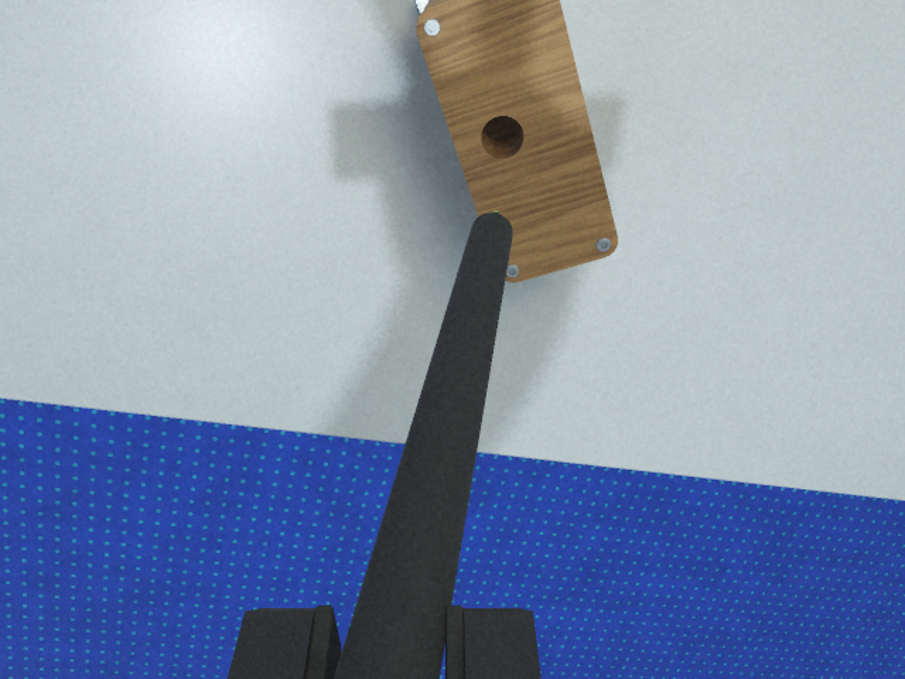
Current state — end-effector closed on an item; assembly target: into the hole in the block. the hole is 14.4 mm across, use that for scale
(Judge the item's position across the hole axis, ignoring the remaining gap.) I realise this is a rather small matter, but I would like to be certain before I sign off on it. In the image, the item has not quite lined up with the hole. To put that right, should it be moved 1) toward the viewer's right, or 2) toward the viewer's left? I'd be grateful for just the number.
1

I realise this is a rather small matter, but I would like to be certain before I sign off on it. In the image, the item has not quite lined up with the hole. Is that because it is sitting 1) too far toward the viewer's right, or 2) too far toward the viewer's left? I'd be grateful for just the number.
2

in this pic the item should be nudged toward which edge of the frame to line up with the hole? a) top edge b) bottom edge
b

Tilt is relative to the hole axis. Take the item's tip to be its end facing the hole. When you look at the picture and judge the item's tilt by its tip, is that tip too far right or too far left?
The tip is too far right.
